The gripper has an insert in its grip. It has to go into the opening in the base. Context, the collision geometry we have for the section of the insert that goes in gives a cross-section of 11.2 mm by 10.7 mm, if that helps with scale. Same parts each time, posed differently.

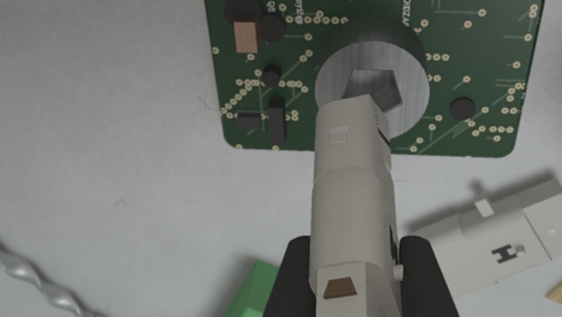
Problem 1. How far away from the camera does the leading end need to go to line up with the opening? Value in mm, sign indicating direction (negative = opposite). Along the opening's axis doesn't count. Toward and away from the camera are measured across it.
2.7
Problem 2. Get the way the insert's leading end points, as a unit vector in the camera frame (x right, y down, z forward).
[0.00, -0.73, 0.68]
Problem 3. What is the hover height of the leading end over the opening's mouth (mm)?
12.9

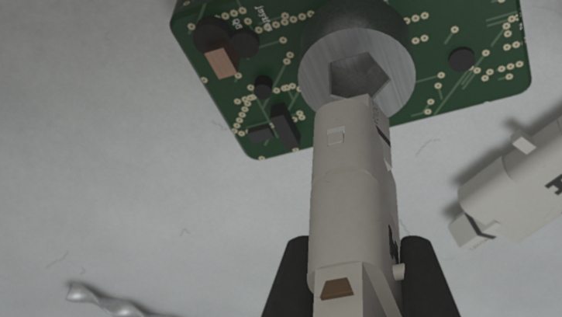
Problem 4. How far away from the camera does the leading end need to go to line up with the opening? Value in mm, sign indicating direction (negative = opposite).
0.0
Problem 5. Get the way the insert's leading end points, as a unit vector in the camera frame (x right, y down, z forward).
[0.00, -0.73, 0.68]
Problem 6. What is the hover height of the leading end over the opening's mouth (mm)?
11.3

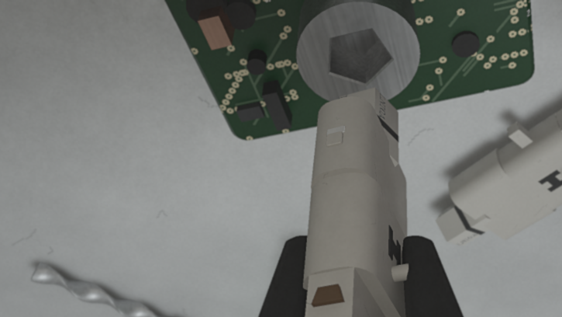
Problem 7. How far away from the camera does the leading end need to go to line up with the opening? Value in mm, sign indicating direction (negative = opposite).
-4.8
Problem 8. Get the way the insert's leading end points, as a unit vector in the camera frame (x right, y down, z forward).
[0.04, -0.77, 0.64]
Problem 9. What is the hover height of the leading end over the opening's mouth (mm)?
9.5
